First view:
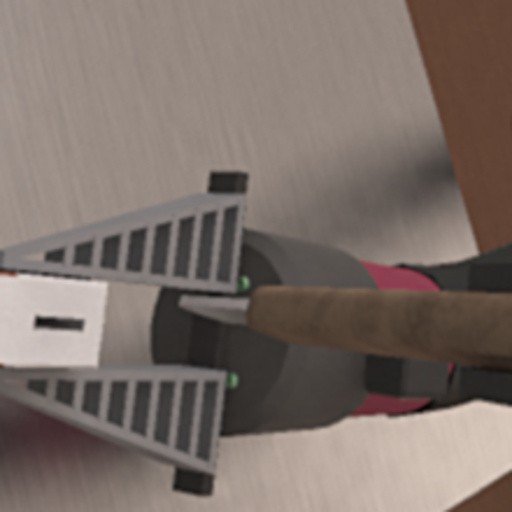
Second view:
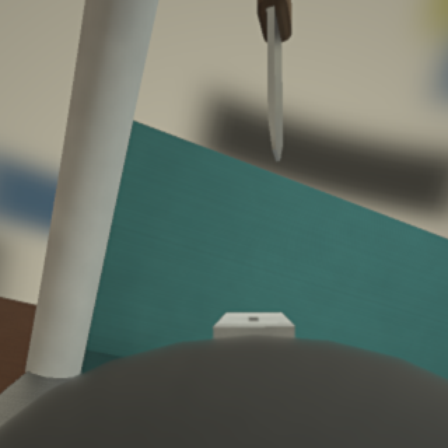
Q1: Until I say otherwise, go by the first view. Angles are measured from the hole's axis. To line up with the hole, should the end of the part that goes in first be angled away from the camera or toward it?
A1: toward
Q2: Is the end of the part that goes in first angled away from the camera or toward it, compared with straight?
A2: away
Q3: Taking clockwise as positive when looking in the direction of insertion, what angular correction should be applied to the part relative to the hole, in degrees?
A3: -15°
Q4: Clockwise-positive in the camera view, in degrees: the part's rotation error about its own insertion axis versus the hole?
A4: 15°
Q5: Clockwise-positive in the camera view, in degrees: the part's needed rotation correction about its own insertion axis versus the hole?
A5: -15°
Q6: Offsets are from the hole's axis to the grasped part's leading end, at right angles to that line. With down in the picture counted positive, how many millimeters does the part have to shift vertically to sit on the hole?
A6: 8 mm
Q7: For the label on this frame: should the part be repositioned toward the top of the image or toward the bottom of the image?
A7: Bottom
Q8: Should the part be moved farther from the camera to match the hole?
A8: No
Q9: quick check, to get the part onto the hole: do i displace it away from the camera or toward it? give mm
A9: toward the camera, 4 mm
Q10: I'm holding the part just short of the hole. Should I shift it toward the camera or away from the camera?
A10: I should shift it toward the camera.
